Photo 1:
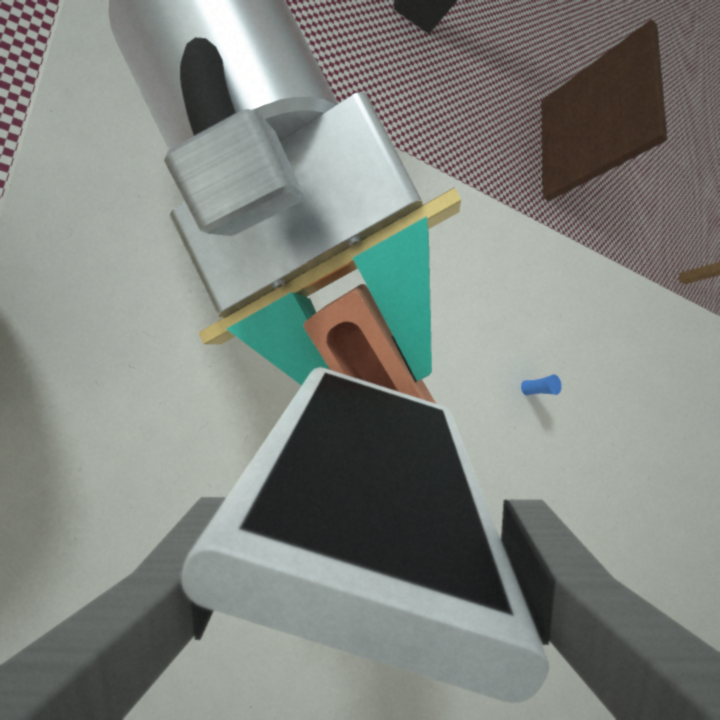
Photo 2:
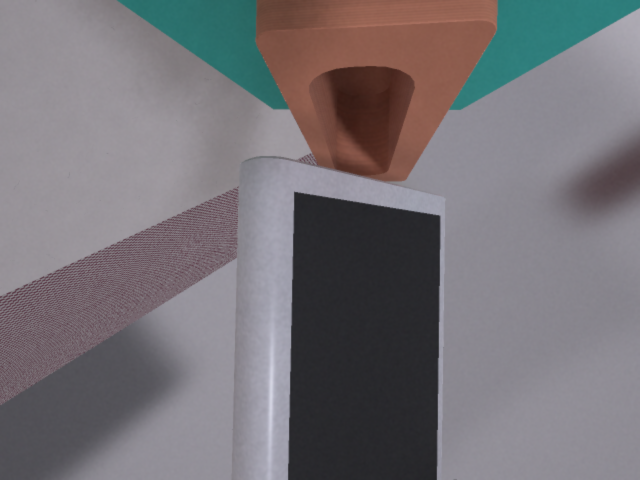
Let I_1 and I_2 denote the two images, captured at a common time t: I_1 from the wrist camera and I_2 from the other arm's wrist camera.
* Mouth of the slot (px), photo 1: [376, 389]
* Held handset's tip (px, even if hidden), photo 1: [379, 400]
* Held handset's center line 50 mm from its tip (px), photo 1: [375, 464]
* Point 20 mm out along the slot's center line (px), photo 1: [374, 407]
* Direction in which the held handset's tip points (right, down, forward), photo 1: [0.07, -0.23, 0.97]
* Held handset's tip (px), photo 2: [363, 184]
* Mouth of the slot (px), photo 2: [361, 143]
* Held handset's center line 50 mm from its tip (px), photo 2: [358, 430]
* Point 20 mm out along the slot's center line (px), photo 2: [359, 244]
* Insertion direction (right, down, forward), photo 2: [0.02, -1.00, 0.02]
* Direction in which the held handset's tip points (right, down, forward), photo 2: [0.02, -1.00, 0.02]
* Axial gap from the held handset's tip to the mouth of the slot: 7.6 mm
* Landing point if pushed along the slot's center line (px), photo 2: [363, 147]
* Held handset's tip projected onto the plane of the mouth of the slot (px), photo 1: [380, 393]
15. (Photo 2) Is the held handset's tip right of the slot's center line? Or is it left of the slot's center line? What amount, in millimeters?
Right, 0.5 mm
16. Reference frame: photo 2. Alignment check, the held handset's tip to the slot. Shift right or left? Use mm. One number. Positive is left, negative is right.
0.5
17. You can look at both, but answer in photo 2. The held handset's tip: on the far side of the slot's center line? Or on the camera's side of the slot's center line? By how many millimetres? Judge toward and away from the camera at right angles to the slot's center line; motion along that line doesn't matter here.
Far side, 2.2 mm
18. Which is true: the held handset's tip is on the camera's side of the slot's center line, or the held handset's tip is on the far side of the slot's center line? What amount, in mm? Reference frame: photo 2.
Far side, 2.2 mm
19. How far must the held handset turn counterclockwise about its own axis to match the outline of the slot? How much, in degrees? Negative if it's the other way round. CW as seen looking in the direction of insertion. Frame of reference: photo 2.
-41
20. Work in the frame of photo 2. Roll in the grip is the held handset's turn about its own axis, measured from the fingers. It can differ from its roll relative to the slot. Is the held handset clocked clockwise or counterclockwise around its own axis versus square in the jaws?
Clockwise
